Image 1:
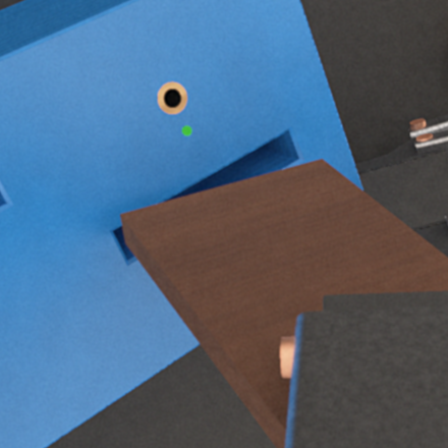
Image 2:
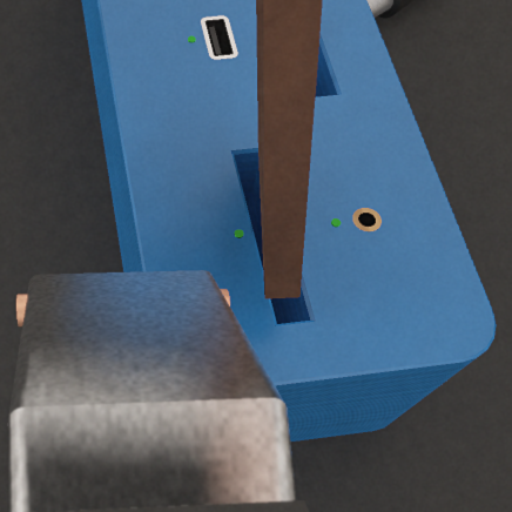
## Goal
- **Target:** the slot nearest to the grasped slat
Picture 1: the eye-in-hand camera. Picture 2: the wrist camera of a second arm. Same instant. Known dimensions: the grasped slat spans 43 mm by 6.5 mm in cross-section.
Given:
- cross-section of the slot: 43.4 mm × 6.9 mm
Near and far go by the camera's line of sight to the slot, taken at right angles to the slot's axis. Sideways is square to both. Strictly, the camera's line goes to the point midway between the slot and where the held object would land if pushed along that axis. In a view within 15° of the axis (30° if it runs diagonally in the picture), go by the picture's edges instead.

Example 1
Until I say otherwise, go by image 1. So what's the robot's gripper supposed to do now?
Tilt the grasped slat's tail end 14° up in the image, pivoting on its leading end. Roll it 11° counterclockwise, as seen from its tail end. Then guide it straight in.

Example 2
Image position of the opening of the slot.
(213, 193)

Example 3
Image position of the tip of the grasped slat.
(227, 198)

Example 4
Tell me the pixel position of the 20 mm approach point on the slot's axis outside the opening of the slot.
(264, 212)

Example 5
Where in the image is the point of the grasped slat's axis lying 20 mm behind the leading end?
(272, 243)

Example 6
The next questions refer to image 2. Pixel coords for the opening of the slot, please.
(270, 230)

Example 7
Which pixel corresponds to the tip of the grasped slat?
(277, 213)

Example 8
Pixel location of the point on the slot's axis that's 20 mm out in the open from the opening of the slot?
(293, 169)

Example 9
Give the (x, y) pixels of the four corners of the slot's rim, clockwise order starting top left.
(234, 152), (264, 149), (311, 318), (277, 322)

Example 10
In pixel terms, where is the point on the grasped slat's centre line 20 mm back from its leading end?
(278, 136)

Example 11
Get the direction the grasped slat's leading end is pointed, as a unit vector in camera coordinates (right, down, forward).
[0.19, 0.51, 0.84]

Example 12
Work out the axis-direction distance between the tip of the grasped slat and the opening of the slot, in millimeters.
6.1

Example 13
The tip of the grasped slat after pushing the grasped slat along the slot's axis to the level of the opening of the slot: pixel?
(270, 230)

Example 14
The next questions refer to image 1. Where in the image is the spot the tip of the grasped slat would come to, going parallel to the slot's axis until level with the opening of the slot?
(213, 193)
